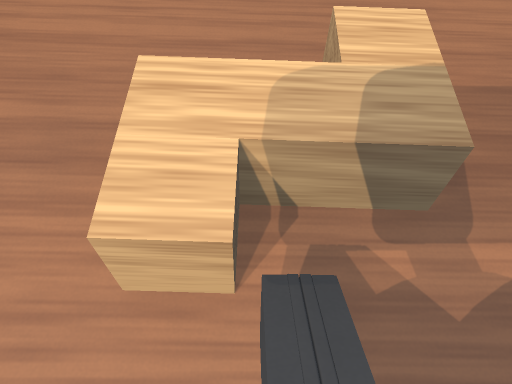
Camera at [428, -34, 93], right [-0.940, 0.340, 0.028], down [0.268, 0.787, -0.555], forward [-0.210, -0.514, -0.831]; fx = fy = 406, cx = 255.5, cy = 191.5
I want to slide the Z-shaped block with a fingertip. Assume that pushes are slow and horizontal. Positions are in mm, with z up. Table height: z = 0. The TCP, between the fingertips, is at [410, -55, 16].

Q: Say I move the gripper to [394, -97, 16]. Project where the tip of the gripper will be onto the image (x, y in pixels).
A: [287, 130]

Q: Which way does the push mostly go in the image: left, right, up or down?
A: up

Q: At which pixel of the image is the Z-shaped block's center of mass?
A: [288, 135]

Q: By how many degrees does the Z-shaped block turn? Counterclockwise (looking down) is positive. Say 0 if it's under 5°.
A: 0
